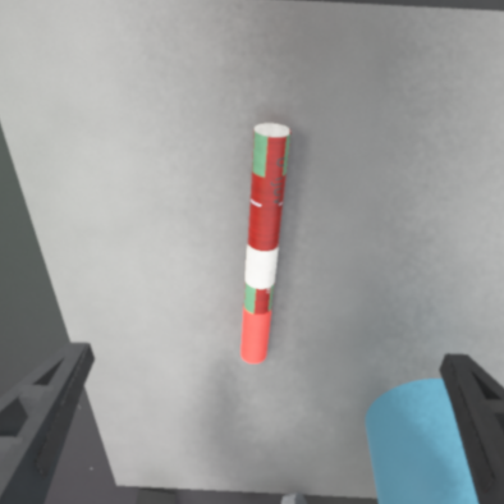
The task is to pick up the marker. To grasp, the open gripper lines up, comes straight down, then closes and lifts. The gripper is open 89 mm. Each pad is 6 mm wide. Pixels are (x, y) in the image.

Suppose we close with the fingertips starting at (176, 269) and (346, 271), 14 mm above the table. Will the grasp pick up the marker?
No.
